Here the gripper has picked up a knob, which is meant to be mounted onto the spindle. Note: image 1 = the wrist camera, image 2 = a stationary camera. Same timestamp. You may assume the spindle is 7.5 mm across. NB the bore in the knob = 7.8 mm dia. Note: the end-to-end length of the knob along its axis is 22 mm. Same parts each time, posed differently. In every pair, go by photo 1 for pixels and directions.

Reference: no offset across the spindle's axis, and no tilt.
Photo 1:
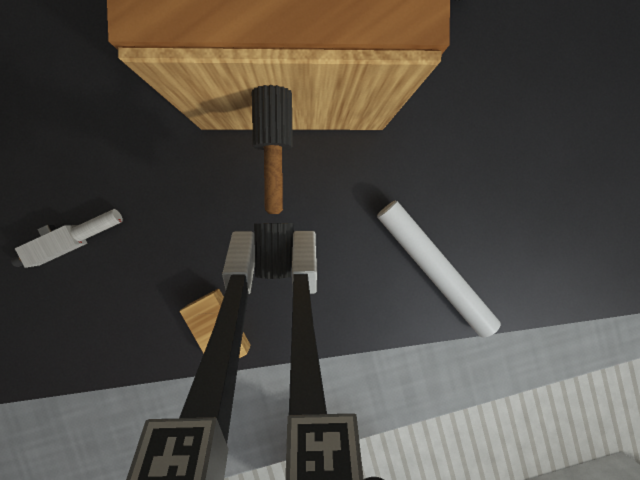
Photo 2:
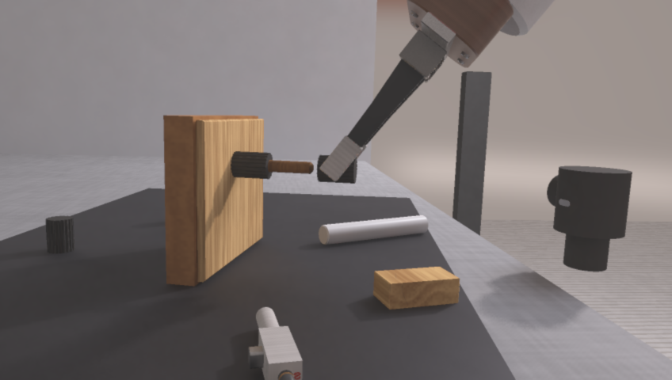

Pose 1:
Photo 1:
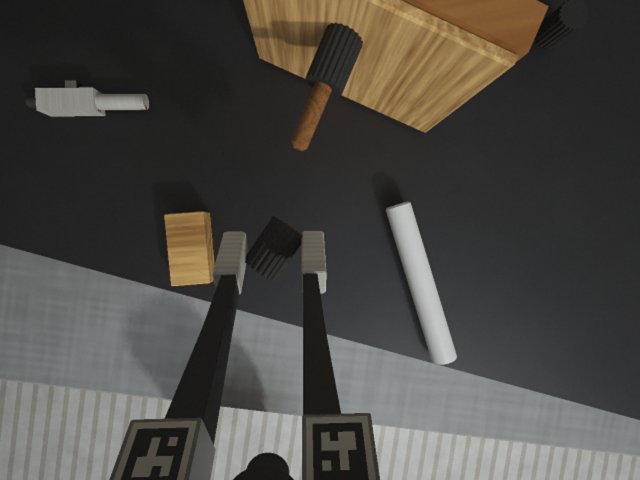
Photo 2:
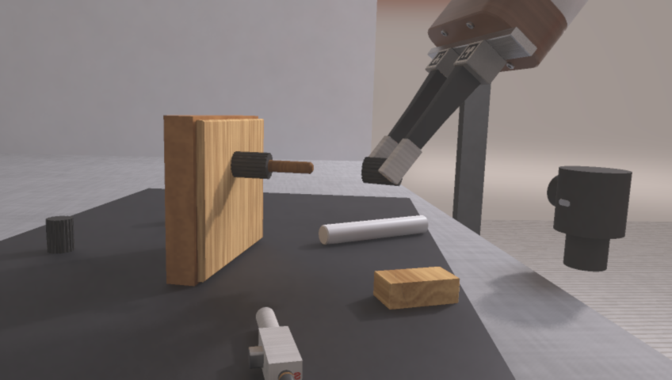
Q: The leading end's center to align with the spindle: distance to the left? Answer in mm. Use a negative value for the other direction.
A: 9.7
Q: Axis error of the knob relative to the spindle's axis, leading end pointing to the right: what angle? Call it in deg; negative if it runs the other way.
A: 11
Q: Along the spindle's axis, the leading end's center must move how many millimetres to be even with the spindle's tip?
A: 31.2 mm
